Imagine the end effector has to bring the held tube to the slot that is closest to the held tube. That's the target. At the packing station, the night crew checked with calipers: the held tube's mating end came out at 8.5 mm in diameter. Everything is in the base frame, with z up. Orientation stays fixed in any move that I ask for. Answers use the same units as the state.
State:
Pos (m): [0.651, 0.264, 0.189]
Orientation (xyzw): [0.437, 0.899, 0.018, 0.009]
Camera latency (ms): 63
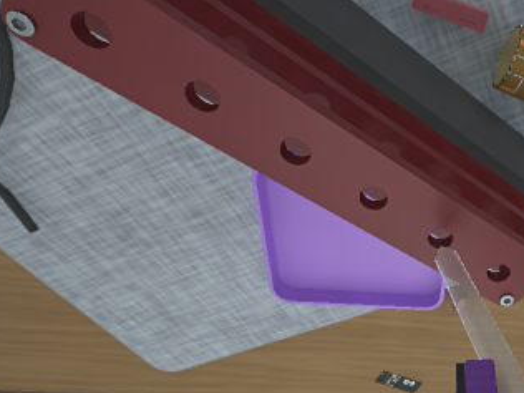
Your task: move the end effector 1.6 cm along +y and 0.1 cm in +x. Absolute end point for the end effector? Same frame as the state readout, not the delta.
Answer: [0.652, 0.280, 0.189]

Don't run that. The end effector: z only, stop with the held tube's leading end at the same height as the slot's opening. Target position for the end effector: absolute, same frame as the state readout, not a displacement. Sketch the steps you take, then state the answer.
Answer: Now at [0.651, 0.264, 0.189]
Move by [0.000, 0.000, -0.006]
x: 0.651 + 0.000 = 0.651
y: 0.264 + 0.000 = 0.264
z: 0.189 - 0.006 = 0.183
Final answer: [0.651, 0.264, 0.183]

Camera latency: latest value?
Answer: 63 ms
